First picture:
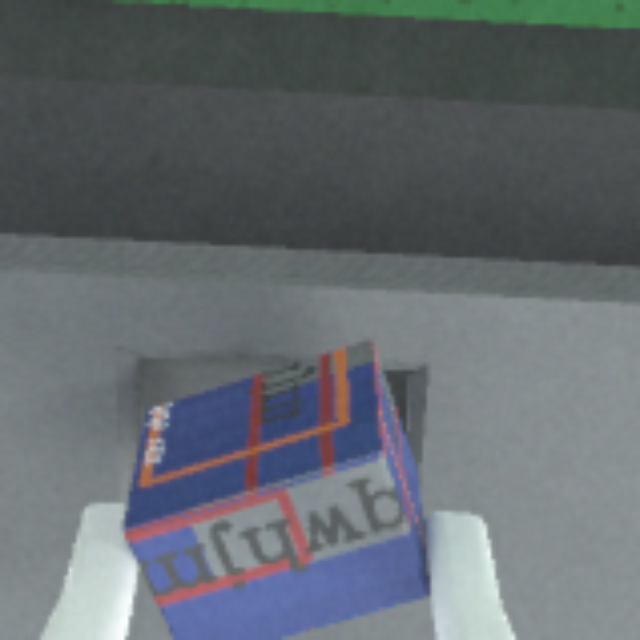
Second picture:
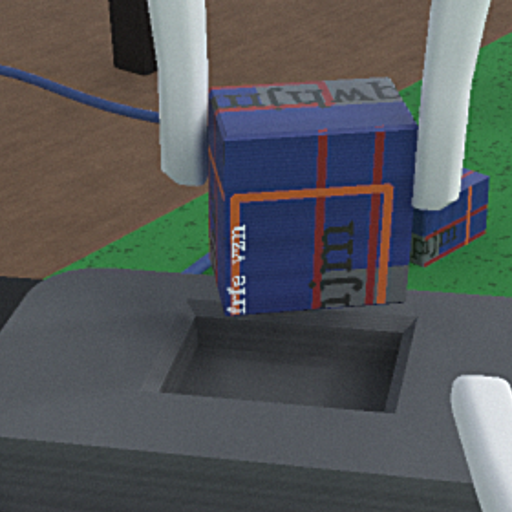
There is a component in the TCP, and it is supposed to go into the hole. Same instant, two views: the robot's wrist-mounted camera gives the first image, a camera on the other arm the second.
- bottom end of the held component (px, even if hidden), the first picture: (284, 438)

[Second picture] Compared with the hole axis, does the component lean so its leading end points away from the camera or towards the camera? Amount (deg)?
away, 2°

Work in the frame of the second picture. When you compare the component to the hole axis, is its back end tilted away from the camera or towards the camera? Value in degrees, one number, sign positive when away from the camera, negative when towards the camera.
-2
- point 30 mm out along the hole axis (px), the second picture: (279, 173)
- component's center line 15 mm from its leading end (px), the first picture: (282, 498)
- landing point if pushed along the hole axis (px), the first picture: (288, 408)
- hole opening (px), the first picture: (269, 460)
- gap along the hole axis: 8.7 mm

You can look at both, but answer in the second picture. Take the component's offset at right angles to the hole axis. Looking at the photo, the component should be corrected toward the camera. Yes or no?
Yes

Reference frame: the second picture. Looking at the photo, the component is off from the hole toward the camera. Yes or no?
No

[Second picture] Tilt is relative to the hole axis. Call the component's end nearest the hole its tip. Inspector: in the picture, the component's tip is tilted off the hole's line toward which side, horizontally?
Left

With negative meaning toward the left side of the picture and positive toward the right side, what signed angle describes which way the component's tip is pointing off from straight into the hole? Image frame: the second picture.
-2°
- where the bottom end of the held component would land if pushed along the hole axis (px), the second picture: (305, 330)

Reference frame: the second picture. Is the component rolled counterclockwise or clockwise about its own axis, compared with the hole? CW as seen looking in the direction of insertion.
counterclockwise

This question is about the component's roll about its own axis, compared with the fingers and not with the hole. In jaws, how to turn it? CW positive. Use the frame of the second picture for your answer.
+21°

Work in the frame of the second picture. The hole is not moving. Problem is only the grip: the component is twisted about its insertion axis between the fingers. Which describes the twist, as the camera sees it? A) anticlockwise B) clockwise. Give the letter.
A
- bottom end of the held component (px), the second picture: (304, 281)
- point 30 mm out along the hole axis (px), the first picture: (252, 578)
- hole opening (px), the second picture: (283, 352)

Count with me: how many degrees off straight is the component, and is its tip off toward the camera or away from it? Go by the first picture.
2 degrees, toward the camera.

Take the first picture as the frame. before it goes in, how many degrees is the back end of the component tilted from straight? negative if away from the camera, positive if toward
-2°
